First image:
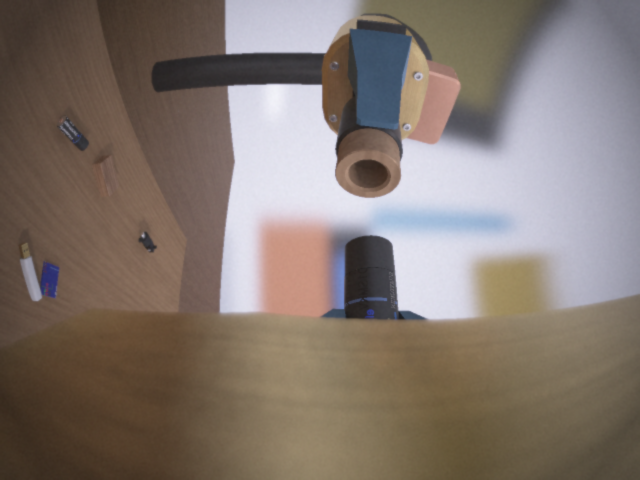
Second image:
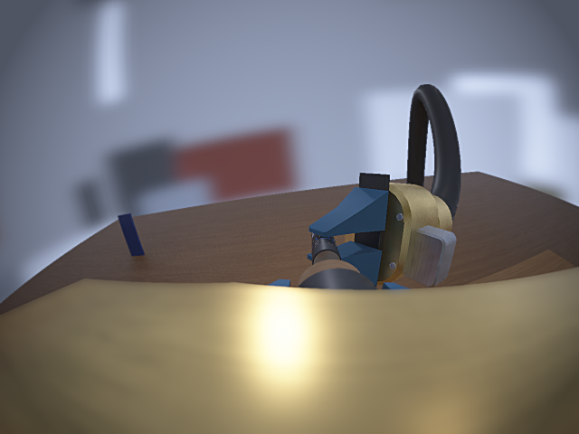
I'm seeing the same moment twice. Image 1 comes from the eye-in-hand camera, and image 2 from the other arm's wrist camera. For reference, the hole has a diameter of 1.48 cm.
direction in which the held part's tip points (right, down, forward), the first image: [0.04, -0.83, 0.55]
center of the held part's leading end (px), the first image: (368, 247)

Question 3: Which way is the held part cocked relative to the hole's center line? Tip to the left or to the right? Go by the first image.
left

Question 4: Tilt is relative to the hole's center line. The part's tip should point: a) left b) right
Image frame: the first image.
b
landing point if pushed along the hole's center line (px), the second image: (334, 288)
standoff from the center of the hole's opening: 31.0 mm

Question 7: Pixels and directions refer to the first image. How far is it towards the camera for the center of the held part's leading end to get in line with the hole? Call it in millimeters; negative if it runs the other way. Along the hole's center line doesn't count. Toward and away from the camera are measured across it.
-0.9

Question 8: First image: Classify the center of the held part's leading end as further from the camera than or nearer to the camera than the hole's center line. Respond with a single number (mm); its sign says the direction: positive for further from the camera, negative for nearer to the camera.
-0.9
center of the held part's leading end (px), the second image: (327, 263)
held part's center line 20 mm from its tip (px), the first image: (371, 313)
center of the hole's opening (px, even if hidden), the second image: (330, 292)
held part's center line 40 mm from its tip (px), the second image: (322, 239)
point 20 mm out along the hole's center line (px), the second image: (326, 273)
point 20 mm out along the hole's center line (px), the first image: (365, 219)
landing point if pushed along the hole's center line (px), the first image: (372, 174)
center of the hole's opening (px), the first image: (367, 176)
